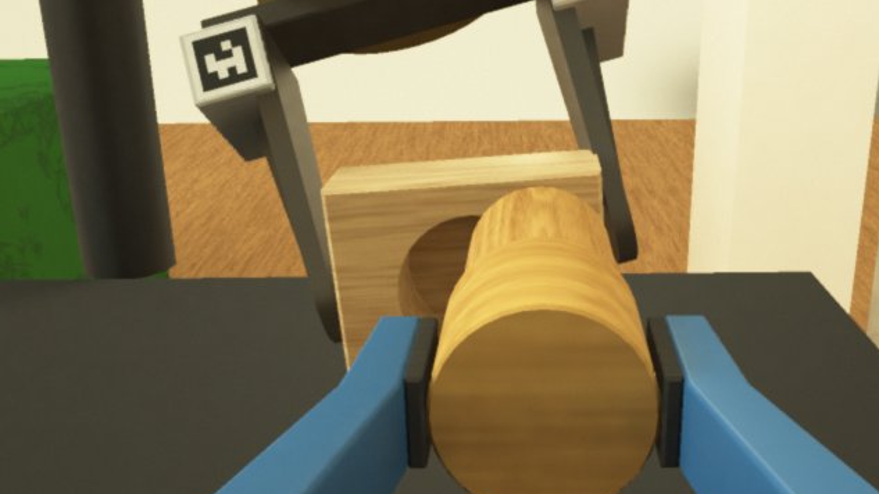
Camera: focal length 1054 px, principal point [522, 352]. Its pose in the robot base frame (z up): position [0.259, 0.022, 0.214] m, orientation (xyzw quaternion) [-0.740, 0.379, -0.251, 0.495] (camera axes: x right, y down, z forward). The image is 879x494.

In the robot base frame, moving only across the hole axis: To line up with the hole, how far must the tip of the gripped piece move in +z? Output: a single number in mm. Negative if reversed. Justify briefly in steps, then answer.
Move right ≈ -11.9 mm, along [0.58, -0.81, -0.08]
Move away from the camera ≈ 12.6 mm, along [-0.05, 0.06, -1.00]
z: -11.9 × -0.08 + 12.6 × -1.0 = -11.6 mm
So: -11.6

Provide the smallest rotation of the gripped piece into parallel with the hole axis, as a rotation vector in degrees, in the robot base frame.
[0, 0, 0]

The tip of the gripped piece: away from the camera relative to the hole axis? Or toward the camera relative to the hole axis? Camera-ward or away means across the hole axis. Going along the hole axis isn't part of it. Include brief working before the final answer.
Tip at [540, 256], hole at [476, 292]
Gap along the axis ≈ 12.9 mm
Pushed straight in, it lands at [539, 237]
Its miss has a component of 59.2 px toward the camera
Scale that way ≈ 4.7 px/mm
Offset = 59.2 / 4.7 = 12.6 mm
So: Toward

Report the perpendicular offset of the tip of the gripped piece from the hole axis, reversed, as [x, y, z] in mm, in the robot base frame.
[-7.6, 10.5, -11.6]
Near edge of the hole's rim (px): [481, 215]
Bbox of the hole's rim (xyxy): [397, 215, 555, 365]
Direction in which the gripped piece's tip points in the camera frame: [0.01, -0.37, 0.93]
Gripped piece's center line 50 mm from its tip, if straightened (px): [542, 355]
